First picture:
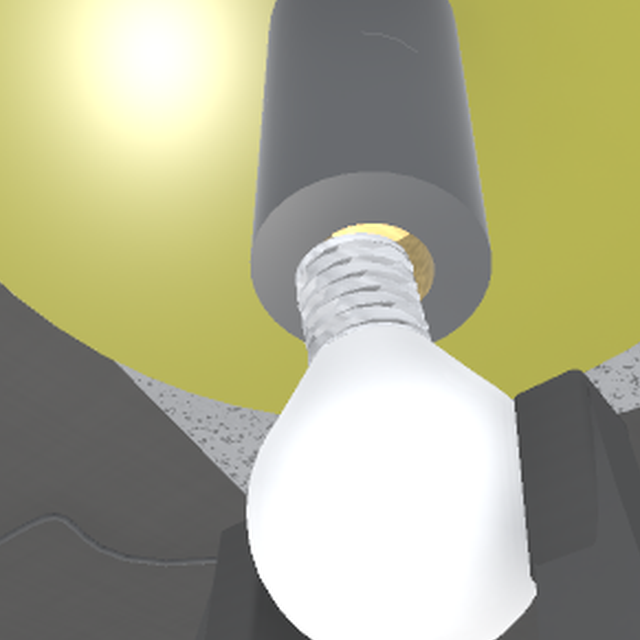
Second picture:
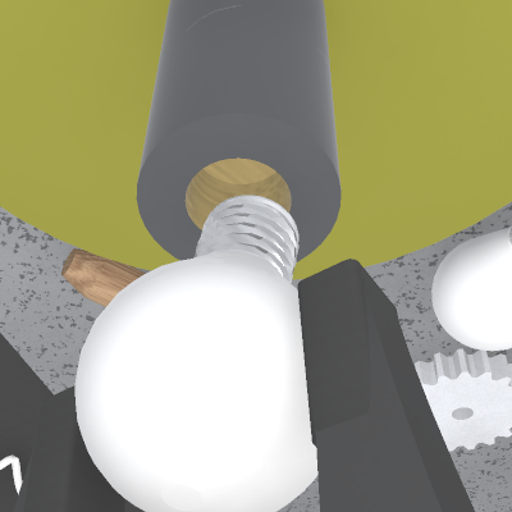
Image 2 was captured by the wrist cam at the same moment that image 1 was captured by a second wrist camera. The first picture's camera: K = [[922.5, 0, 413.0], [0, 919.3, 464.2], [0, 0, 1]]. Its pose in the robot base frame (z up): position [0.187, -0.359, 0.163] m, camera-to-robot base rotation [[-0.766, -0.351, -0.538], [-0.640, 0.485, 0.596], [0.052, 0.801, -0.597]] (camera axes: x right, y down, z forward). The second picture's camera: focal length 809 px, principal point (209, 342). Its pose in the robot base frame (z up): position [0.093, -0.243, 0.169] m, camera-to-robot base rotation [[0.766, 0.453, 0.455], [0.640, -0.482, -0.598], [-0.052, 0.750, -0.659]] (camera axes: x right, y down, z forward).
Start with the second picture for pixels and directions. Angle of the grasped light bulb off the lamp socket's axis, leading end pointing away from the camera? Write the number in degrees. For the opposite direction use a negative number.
6
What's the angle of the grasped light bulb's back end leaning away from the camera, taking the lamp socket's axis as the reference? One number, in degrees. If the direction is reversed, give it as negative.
-6
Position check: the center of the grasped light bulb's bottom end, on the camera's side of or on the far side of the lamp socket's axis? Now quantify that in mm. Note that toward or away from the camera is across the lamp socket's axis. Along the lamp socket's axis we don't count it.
3.1 mm to the far side
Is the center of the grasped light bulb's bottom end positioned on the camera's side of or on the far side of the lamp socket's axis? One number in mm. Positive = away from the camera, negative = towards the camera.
3.1
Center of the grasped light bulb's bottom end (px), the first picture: (353, 272)
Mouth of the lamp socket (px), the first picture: (372, 273)
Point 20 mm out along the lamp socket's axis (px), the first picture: (376, 398)
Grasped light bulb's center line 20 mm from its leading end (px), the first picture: (382, 413)
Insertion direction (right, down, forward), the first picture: [-0.05, -0.80, 0.60]
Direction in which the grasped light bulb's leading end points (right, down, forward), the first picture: [-0.19, -0.85, 0.50]
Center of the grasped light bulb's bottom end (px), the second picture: (252, 234)
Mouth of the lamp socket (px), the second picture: (238, 202)
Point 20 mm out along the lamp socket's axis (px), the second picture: (233, 302)
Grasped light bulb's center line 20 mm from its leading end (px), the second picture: (228, 324)
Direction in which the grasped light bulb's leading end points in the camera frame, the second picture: [0.19, -0.66, 0.73]
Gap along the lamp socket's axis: 3.2 mm
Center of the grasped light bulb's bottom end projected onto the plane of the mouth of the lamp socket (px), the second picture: (252, 219)
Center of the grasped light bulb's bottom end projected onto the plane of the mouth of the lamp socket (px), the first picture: (352, 254)
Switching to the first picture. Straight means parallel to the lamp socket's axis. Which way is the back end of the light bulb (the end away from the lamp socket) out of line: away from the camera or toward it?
Away from the camera
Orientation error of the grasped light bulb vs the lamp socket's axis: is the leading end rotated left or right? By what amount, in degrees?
8° left
